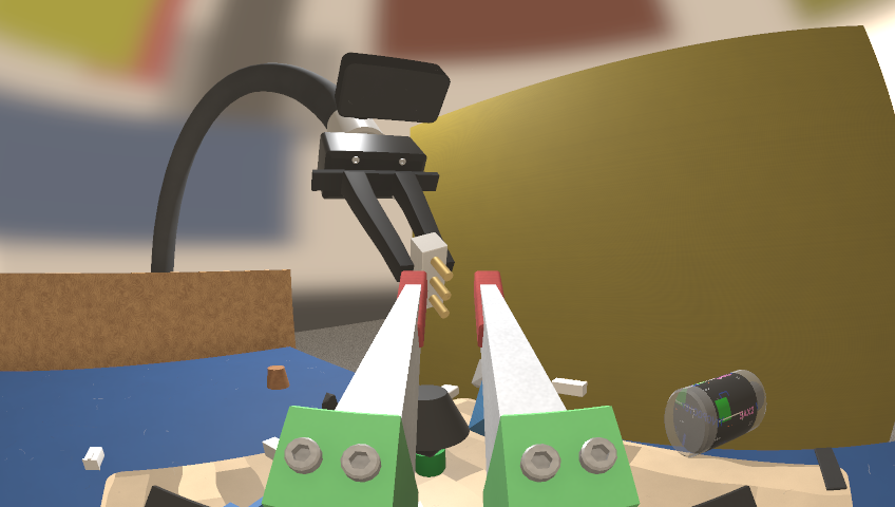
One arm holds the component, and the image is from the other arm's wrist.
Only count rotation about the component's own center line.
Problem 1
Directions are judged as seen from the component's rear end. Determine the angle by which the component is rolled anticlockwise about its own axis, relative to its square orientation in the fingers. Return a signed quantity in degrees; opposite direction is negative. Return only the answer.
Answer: -9
